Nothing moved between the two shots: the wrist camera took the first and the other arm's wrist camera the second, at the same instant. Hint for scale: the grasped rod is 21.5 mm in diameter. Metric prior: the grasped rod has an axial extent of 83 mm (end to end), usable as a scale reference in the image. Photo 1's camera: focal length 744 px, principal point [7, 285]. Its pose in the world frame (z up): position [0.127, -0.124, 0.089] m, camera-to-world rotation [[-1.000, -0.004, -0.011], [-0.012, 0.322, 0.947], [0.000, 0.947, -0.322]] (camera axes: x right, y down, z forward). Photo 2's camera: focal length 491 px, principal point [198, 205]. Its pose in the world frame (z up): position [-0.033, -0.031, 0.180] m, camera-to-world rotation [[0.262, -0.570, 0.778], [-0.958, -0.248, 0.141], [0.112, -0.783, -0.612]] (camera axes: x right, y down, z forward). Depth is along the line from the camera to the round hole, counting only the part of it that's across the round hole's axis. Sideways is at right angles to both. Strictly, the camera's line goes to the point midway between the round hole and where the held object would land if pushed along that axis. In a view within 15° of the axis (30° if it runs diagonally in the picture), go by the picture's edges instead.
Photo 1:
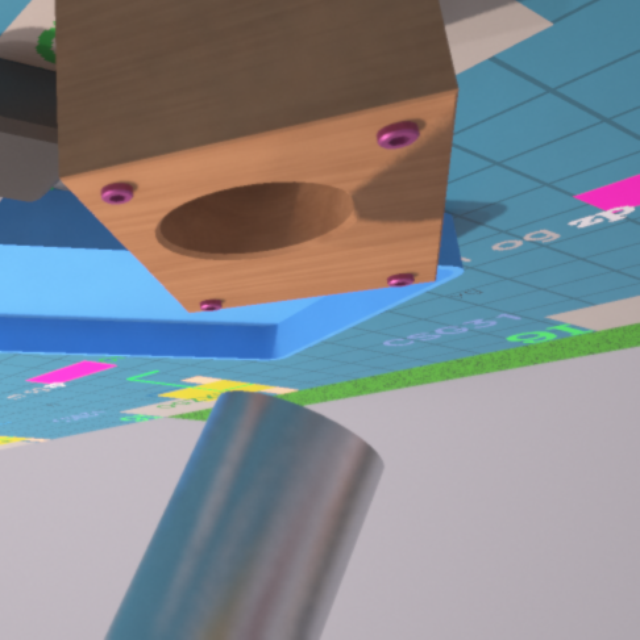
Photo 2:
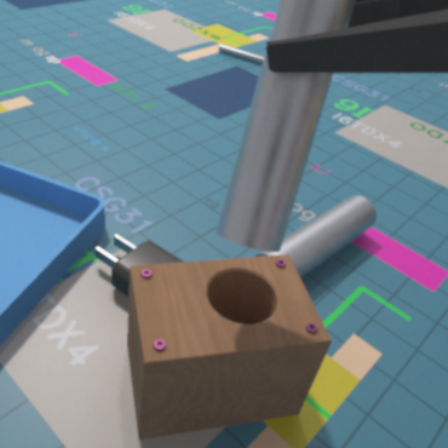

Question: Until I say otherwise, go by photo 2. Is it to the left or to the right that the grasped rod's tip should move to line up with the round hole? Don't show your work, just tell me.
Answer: right
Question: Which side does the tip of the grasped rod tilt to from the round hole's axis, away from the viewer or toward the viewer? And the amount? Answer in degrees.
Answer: 30 degrees toward
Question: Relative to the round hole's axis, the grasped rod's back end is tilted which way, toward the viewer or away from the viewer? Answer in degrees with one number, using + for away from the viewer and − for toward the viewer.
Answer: 30
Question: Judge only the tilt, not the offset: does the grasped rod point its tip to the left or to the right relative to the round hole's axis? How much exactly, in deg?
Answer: 3 degrees left
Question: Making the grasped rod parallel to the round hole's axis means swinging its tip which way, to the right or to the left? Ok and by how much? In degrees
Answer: 3 degrees right
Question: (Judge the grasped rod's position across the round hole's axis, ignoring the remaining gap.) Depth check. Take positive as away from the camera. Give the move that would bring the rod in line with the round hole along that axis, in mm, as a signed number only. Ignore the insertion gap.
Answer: +3
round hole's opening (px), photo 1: [254, 225]
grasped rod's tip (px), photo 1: [296, 434]
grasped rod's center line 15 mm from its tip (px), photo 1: [251, 540]
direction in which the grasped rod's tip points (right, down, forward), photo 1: [0.49, -0.81, 0.32]
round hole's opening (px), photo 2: [242, 294]
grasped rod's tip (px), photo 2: [248, 240]
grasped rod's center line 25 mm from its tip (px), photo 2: [269, 165]
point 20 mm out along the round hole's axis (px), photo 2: [252, 254]
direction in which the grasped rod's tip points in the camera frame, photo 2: [-0.26, 0.95, 0.15]
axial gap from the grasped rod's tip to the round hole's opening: 28 mm
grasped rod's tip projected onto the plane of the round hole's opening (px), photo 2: [234, 299]
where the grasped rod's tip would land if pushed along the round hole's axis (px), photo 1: [271, 232]
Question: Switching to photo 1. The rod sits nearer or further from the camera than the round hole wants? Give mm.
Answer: Further, 3 mm.
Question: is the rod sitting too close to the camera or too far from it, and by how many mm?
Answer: too far from the camera, 3 mm
